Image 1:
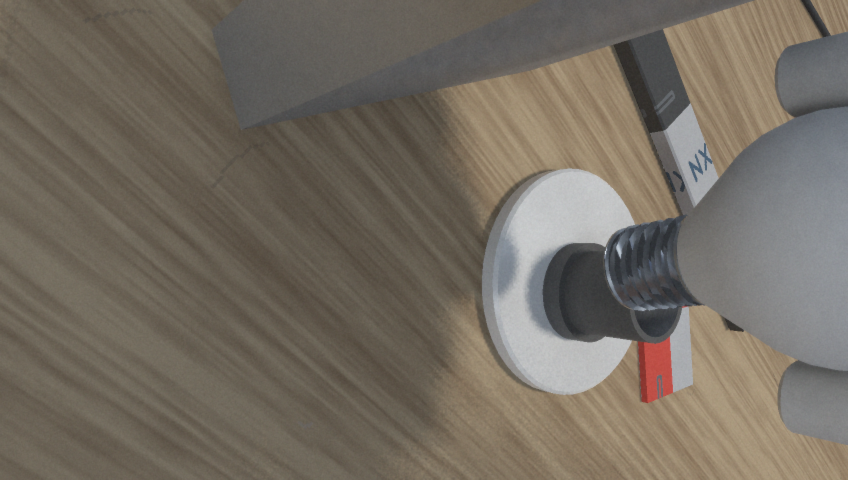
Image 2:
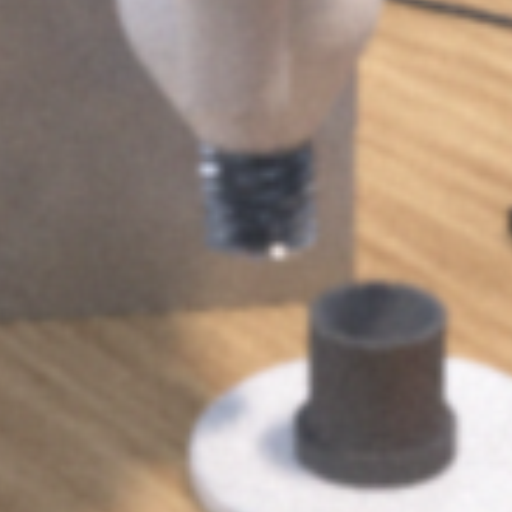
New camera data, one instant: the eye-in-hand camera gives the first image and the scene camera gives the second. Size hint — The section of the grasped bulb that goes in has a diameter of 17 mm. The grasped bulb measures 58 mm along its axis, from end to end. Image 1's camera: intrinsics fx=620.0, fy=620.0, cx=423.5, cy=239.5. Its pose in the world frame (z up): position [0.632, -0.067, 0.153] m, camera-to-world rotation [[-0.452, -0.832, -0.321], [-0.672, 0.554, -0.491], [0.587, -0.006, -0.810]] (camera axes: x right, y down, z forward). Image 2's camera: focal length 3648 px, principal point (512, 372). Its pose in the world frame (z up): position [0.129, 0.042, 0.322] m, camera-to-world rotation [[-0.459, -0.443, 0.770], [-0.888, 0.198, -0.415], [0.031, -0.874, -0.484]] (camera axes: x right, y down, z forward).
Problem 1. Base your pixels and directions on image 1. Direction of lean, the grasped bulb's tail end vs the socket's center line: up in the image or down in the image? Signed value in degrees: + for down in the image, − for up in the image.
-8
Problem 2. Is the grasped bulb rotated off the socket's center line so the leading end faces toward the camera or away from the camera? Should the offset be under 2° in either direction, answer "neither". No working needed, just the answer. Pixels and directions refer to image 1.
away
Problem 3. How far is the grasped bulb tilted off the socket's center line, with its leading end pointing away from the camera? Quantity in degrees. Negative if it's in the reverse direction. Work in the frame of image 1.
4
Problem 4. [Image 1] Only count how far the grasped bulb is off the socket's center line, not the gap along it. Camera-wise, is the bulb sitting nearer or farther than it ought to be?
nearer
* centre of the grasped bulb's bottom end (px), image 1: (630, 268)
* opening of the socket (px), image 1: (657, 297)
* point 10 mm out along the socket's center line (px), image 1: (699, 300)
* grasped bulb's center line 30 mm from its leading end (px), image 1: (782, 247)
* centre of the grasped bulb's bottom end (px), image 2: (261, 243)
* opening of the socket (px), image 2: (377, 312)
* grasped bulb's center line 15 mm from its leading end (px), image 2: (257, 145)
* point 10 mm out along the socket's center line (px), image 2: (378, 251)
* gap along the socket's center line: 6 mm
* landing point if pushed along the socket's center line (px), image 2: (261, 280)
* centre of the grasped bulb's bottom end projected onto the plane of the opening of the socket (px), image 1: (604, 267)
